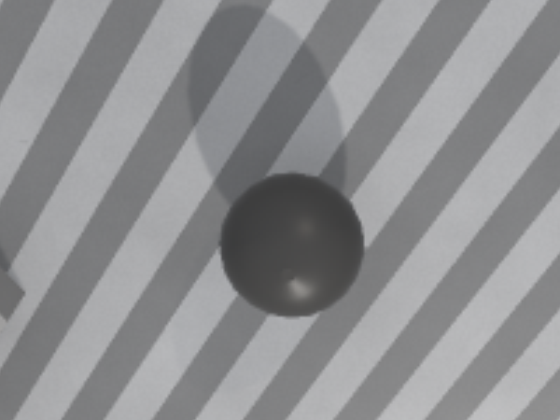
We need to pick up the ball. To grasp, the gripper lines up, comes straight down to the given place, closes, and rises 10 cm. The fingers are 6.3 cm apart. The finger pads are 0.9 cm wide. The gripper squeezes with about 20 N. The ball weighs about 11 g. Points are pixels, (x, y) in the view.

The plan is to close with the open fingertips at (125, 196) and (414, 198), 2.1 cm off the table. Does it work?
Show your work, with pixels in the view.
Way in: clear.
The fingers overlap it by 0.9 cm from their tips.
They meet a corner or a slope.
That's too steep for friction to hold.
Answer: No
